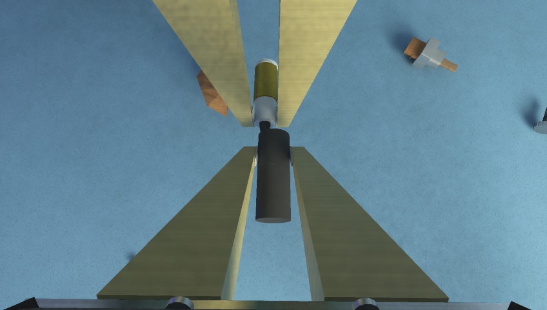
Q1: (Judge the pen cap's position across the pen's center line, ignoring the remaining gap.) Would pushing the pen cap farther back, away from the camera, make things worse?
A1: No
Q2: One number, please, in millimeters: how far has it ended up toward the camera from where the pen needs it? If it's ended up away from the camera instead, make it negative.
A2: +3.9 mm
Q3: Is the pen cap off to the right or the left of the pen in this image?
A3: The right
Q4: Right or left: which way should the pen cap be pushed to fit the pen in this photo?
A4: It should be pushed to the left.
